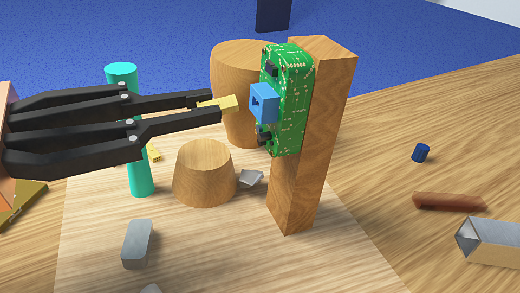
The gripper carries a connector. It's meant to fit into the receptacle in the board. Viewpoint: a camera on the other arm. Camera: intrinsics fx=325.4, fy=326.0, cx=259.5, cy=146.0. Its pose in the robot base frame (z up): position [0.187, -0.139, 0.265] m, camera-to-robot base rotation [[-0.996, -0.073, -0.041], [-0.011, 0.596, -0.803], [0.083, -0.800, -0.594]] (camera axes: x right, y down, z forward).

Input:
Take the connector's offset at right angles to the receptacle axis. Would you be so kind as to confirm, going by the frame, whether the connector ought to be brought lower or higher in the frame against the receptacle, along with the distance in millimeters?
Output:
Lower, 3 mm
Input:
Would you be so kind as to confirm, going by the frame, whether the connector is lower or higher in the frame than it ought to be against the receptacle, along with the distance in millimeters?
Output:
Higher, 3 mm
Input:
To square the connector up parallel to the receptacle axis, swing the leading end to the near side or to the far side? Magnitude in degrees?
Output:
far side, 12°
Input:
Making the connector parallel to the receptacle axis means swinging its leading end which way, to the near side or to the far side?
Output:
far side
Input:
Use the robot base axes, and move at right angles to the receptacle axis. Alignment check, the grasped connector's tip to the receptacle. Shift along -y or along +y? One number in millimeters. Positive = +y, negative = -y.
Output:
+15
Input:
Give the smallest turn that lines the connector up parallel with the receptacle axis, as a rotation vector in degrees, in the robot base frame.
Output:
[5, -11, 7]
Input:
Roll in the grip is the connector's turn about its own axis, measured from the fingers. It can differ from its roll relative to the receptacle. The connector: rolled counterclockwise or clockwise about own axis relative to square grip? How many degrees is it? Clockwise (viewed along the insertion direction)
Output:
Unclear from this view: probably between 35° clockwise and 3° clockwise. A closer look or another angle would help.
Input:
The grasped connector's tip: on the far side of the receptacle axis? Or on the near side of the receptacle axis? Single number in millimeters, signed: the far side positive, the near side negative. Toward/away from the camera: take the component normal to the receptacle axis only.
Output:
+17
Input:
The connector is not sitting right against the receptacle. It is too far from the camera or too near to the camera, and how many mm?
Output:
Too far from the camera, by 17 mm.
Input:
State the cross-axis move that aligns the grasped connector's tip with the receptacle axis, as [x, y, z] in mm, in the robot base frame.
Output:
[-6.5, 14.6, 6.5]
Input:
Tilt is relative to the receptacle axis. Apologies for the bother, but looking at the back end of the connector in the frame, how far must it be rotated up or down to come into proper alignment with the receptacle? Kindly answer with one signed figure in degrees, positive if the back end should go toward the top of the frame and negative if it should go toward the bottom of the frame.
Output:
+6°
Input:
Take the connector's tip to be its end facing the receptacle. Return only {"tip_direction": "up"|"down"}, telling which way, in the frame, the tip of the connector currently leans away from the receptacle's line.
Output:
{"tip_direction": "up"}
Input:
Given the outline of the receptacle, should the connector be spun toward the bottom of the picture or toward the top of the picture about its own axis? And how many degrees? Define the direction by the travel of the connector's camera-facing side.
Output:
Can't tell exactly from this view: probably between 32° up and 0°. A closer look or another angle would help.
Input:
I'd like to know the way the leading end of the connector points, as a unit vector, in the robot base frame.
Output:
[-0.94, -0.28, 0.20]
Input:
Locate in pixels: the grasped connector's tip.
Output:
(237, 102)
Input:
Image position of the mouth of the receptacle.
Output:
(255, 104)
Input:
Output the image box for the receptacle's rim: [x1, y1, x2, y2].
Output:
[252, 95, 259, 113]
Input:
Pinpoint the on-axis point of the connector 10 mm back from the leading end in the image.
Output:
(223, 106)
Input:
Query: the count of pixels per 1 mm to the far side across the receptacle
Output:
0.5
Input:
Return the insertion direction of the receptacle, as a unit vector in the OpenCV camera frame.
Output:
[0.92, -0.17, 0.36]
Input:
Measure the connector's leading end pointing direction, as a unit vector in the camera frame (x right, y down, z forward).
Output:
[0.96, -0.26, 0.14]
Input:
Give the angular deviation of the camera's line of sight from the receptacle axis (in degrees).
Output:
68°
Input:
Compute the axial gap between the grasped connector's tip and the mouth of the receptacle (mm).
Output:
7 mm
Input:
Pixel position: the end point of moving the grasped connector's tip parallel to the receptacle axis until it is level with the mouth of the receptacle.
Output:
(246, 101)
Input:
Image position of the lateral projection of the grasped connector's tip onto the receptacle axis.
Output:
(245, 105)
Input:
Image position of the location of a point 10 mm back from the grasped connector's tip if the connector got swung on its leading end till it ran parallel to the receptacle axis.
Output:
(223, 104)
